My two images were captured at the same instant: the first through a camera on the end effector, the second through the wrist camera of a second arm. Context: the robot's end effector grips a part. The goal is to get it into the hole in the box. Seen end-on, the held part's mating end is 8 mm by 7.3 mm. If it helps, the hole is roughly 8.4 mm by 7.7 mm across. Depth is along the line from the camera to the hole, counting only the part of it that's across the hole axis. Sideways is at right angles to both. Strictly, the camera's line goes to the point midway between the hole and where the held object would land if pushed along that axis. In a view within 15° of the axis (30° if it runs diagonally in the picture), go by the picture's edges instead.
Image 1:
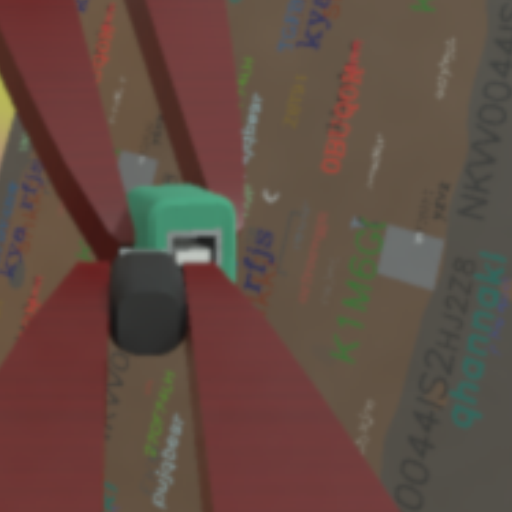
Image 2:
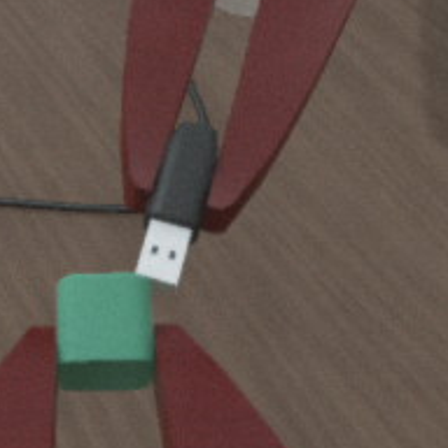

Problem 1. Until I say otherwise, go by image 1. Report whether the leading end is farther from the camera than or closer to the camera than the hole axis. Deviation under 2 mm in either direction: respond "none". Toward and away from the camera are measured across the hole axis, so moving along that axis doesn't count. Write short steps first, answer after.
Image 1: leading end at (143, 270), hole at (194, 258)
Image 2: leading end at (154, 286), hole at (102, 291)
Let g be the gap along the axis, d the offset away from image 1's camera, and s the offset downward in image 1
s ≈ 6.3 mm
In image 1 it looks -6.7 mm out along the axis: 0.43 g + 0.9 d - 0.04 s = -6.7
In image 2 it looks 0.8 mm out along the axis: 0.94 g - 0.18 d - 0.3 s = 0.8
Solving: g = 1.4 mm, d = -7.8 mm
Final answer: Closer
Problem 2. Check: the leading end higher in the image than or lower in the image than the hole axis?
Lower
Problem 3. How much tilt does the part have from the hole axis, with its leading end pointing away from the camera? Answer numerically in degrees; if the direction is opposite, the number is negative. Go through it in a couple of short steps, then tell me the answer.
Leading end at (143, 270)
30 mm back along its center line: (147, 314)
If it were straight, that would be at (212, 316)
The difference has a component of 53.1 px closer to the camera
At about 6.38 px/mm, that's 53.1 / 6.38 = 8.3 mm
Its rear end leans asin(8.3 / 30) = 16° that way, so its leading end points farther from the camera
Final answer: +16
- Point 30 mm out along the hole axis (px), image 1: (271, 300)
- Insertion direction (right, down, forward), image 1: [-0.33, 0.02, 0.94]
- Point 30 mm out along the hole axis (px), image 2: (98, 155)
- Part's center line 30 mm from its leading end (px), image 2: (191, 155)
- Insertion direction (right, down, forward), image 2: [0.03, 0.86, -0.51]
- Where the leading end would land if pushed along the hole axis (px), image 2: (155, 293)
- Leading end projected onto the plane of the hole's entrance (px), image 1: (141, 268)
